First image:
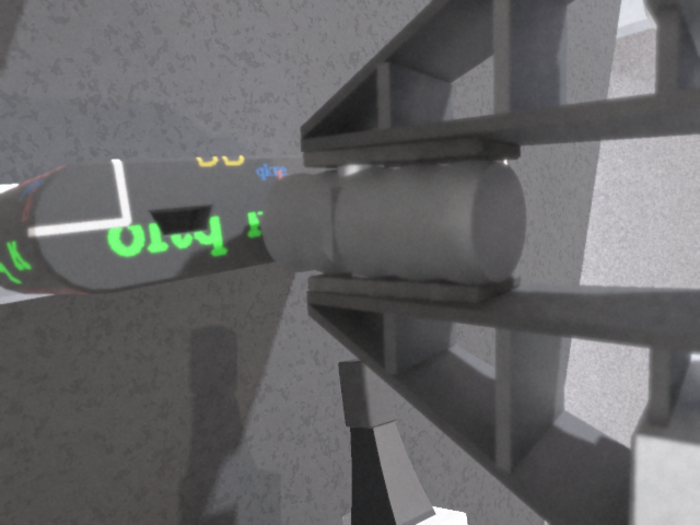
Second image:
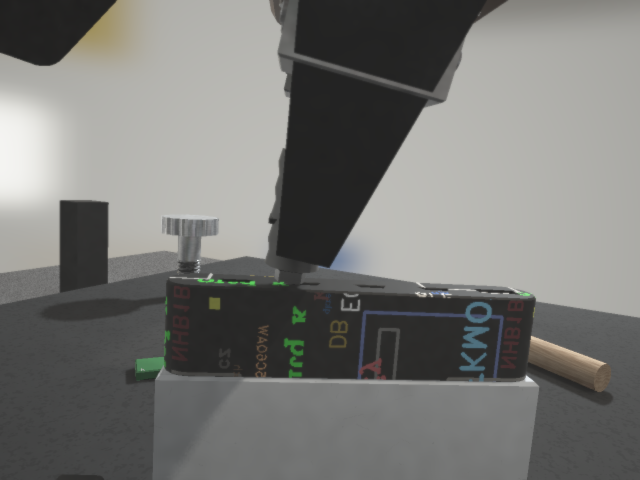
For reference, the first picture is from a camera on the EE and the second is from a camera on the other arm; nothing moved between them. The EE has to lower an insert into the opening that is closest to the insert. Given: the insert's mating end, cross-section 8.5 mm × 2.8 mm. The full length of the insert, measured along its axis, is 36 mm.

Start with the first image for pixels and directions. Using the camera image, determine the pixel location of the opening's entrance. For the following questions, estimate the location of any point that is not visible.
(295, 208)
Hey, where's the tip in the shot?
(276, 222)
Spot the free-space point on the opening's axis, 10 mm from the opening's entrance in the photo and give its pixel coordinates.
(340, 201)
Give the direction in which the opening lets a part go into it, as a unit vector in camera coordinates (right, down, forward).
[-0.71, 0.04, 0.70]
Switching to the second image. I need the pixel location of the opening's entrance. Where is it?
(304, 283)
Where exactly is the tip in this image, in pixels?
(289, 281)
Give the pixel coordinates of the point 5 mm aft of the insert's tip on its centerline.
(291, 264)
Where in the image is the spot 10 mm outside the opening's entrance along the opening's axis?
(307, 248)
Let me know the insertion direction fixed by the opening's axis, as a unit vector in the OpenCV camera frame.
[-0.07, 0.99, 0.12]
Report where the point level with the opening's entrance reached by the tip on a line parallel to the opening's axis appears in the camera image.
(289, 284)
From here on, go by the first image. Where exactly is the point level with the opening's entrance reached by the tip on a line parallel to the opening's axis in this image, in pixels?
(273, 222)
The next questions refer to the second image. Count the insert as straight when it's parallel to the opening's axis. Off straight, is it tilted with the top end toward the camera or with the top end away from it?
Top toward
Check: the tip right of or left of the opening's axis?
left
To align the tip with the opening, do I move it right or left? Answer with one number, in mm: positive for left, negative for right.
-4.4
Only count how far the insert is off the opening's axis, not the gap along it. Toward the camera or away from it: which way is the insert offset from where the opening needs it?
Toward
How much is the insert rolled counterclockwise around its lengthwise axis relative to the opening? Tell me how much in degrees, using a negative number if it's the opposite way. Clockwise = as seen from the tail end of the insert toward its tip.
-3
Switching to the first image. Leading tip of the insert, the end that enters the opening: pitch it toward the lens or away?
Away
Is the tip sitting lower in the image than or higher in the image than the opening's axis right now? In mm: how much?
lower, 1.7 mm
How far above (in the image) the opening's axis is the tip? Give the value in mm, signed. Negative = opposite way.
-1.7
